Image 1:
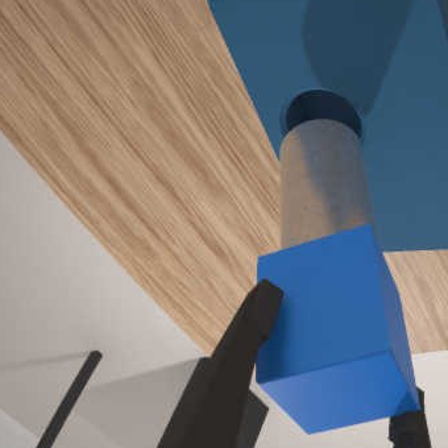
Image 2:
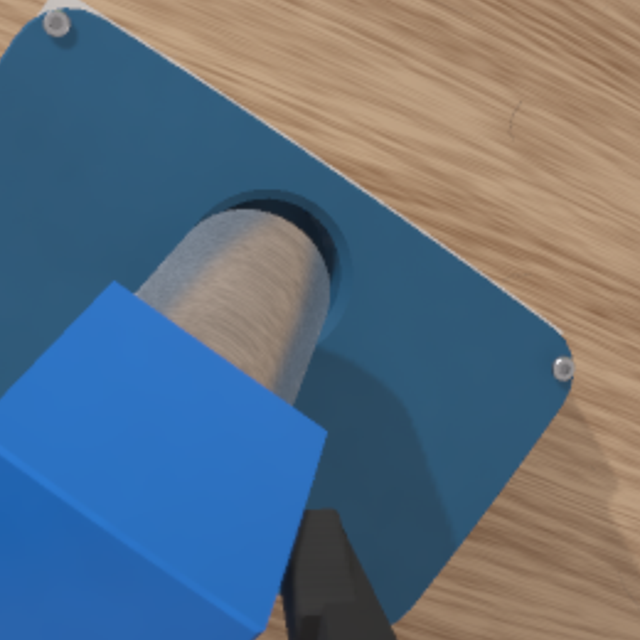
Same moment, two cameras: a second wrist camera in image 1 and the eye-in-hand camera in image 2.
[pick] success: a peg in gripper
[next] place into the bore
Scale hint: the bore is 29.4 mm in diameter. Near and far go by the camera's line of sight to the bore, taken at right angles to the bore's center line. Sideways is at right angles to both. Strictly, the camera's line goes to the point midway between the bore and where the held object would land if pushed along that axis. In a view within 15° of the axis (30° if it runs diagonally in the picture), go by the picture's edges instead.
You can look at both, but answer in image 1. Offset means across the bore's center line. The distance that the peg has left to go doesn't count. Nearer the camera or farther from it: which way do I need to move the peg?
Nearer the camera.
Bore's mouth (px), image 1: [321, 127]
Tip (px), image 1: [320, 153]
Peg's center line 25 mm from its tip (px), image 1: [325, 199]
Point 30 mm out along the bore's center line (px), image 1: [295, 172]
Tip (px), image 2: [249, 288]
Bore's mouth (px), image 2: [266, 277]
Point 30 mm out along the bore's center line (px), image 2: [287, 307]
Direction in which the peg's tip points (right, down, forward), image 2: [0.29, -0.35, 0.89]
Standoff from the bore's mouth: 12.8 mm
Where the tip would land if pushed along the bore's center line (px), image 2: [242, 276]
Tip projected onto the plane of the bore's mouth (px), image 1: [331, 134]
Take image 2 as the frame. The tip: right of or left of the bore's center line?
Left
